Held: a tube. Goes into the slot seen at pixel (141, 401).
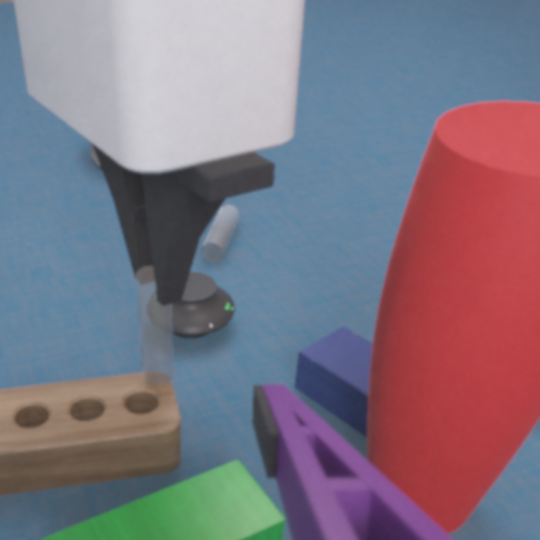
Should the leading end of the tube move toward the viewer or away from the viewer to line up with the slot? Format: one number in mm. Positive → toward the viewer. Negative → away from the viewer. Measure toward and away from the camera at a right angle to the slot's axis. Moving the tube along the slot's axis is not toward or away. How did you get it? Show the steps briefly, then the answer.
Leading end at (158, 377), slot at (141, 401)
Gap along the axis ≈ 2.2 mm
Pushed straight in, it lands at (158, 382)
Its miss has a component of 18.0 px away from the viewer
Scale that way ≈ 1.94 px/mm
Offset = 18.0 / 1.94 = 9.3 mm
=> +9.3

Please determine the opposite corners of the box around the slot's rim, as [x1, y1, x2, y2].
[124, 389, 158, 412]

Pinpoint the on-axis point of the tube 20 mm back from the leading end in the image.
(155, 328)

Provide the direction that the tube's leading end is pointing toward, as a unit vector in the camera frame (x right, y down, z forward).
[0.02, 0.77, 0.63]

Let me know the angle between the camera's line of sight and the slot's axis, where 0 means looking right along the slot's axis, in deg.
48

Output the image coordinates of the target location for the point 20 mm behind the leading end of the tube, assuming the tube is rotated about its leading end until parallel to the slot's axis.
(156, 330)

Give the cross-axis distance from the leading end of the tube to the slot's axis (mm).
11.2
